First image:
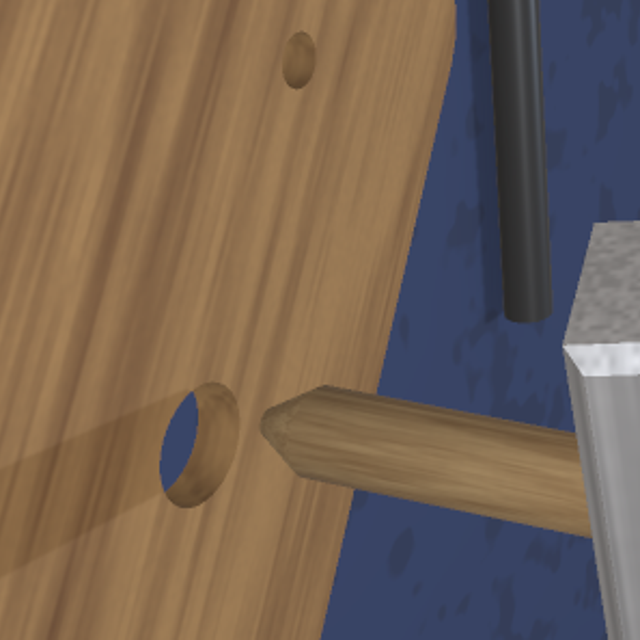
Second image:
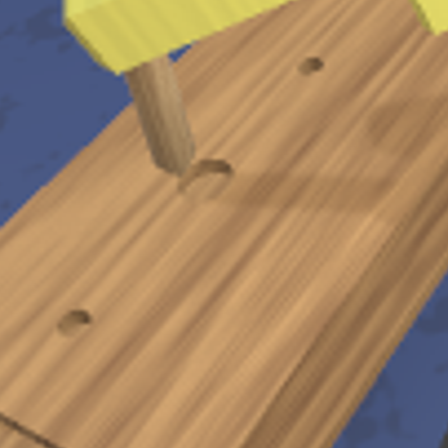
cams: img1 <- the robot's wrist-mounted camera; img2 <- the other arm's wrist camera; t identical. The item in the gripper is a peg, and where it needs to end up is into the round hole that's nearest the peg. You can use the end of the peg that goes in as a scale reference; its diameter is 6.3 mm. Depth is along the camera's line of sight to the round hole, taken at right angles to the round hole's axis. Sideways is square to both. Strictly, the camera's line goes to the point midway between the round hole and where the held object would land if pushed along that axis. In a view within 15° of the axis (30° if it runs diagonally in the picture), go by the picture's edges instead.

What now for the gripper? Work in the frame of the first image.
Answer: Shift the peg 2 mm toward the bottom of the picture and 2 mm nearer to the camera. Then guide it straight in.
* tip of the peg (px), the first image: [268, 421]
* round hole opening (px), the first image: [201, 444]
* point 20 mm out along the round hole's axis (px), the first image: [463, 489]
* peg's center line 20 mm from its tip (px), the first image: [530, 474]
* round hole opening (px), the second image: [205, 180]
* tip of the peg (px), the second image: [179, 171]
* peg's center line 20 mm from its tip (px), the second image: [150, 75]
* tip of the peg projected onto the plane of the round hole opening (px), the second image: [184, 184]
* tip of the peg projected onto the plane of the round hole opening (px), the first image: [229, 415]
